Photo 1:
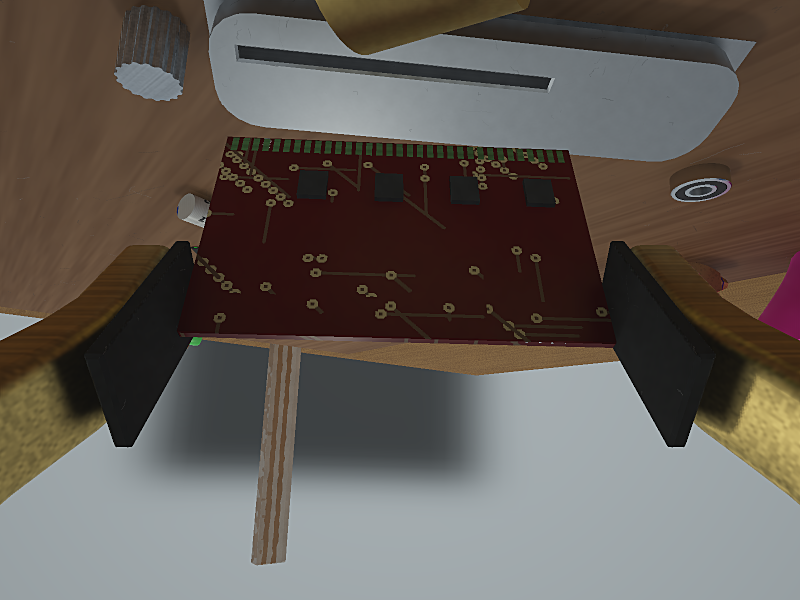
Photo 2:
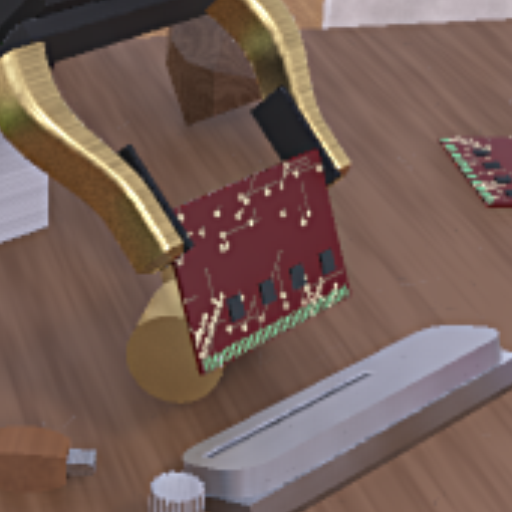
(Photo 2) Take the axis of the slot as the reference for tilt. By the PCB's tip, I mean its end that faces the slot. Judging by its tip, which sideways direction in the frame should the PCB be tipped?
Left

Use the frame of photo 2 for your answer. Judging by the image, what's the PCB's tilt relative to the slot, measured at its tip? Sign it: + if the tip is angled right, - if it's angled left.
3°

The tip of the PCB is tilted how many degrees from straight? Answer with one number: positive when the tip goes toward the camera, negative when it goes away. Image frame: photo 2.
+2°

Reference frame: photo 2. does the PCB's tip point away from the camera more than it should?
no

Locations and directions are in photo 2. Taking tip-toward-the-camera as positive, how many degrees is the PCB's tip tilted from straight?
2 degrees
